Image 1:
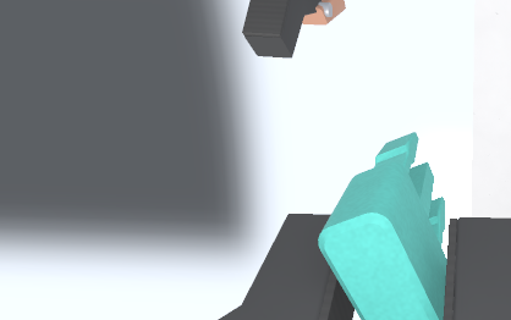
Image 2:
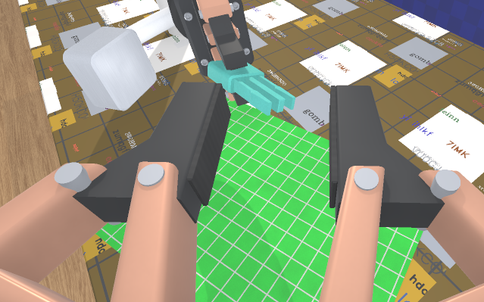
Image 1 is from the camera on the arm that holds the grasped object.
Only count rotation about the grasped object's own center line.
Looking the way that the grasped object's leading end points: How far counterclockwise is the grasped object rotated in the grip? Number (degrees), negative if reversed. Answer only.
+22
